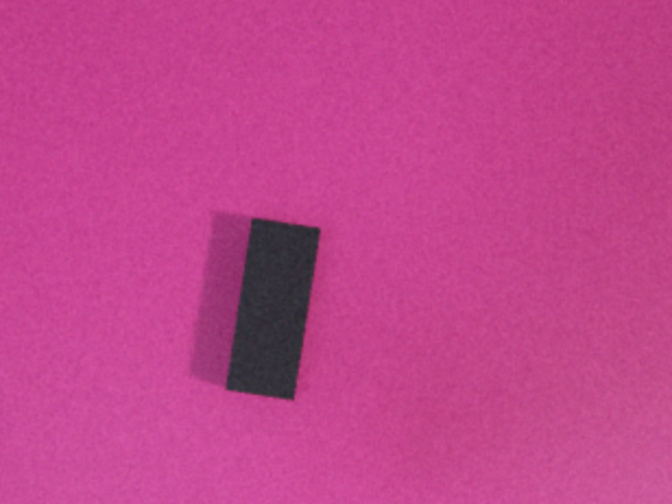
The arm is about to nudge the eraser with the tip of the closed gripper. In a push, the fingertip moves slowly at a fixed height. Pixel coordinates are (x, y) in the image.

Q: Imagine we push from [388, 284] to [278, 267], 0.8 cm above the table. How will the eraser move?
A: It slides, and turns counterclockwise by about 35° (seen from above).
